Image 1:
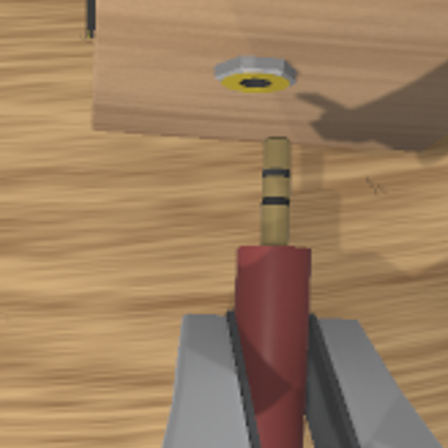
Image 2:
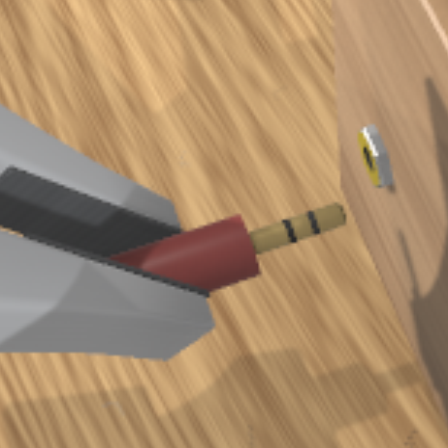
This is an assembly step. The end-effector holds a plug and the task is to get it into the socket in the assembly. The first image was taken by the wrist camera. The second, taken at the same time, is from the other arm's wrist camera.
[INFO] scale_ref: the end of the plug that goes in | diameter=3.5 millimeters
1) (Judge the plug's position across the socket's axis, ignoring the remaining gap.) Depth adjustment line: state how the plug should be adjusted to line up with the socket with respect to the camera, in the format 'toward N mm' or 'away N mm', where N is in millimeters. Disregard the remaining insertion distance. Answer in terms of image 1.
toward 6.1 mm

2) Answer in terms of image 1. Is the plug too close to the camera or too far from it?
Too far

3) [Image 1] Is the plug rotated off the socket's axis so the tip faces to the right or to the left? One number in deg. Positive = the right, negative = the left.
0.2

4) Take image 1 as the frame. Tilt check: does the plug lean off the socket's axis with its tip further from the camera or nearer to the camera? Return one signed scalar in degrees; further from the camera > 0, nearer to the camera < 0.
-1.3

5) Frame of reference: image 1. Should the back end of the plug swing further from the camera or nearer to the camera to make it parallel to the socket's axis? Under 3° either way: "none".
none
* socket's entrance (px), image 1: [255, 82]
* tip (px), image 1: [277, 138]
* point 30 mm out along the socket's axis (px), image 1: [246, 333]
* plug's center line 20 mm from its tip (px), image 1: [272, 297]
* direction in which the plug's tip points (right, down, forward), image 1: [0.06, -0.94, 0.34]
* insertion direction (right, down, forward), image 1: [0.06, -0.93, 0.36]
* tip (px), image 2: [343, 212]
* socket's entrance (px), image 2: [368, 158]
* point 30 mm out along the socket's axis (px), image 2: [164, 224]
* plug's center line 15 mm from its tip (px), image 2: [243, 246]
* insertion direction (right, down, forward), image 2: [0.93, -0.29, 0.24]
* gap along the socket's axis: 5.3 mm
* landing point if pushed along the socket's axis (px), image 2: [378, 201]
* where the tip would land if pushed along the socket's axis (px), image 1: [278, 97]
